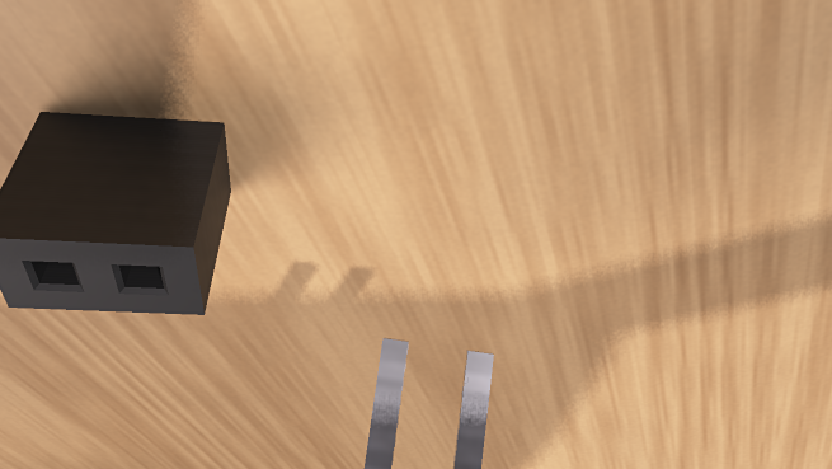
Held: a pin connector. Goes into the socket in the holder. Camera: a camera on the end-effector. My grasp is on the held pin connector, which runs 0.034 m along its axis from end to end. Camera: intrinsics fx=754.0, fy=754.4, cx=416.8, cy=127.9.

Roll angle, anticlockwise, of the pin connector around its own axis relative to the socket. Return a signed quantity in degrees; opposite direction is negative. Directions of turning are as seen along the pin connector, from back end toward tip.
5
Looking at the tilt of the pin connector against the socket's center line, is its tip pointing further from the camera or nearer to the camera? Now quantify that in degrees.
Nearer, 35°
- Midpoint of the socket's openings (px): x=97, y=278
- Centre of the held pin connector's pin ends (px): x=438, y=345
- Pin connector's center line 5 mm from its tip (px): x=431, y=401
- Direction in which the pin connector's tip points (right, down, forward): [0.14, -0.96, 0.23]
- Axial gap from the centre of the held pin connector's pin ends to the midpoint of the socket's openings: 5.2 mm
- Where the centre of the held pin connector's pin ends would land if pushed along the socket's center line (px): x=436, y=299
